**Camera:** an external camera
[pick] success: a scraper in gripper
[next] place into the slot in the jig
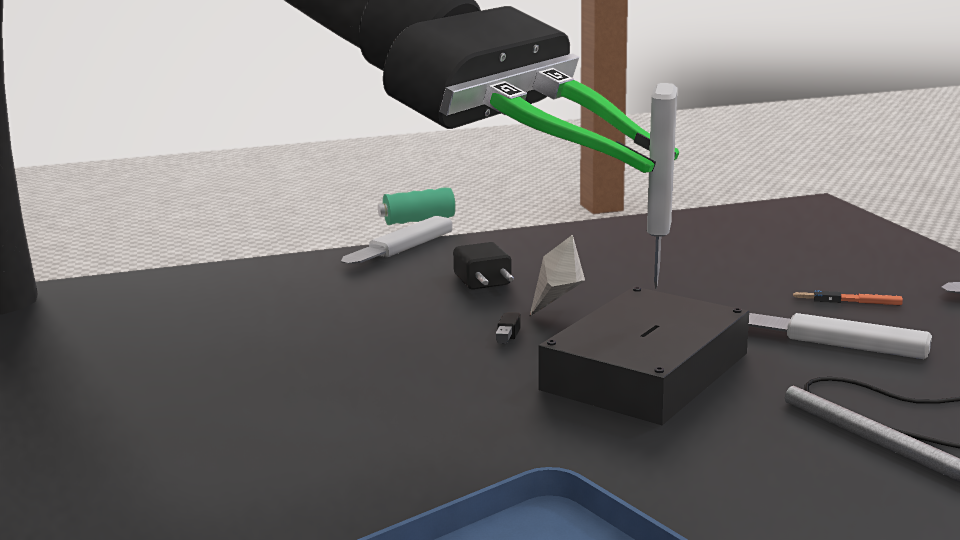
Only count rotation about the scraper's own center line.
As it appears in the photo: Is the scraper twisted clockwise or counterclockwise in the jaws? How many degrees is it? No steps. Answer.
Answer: Counterclockwise, 22.6°
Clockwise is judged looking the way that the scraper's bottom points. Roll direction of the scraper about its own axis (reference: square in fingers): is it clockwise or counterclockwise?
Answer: Counterclockwise
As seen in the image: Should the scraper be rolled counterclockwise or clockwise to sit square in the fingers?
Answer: Clockwise
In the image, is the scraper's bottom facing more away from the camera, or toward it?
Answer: Away
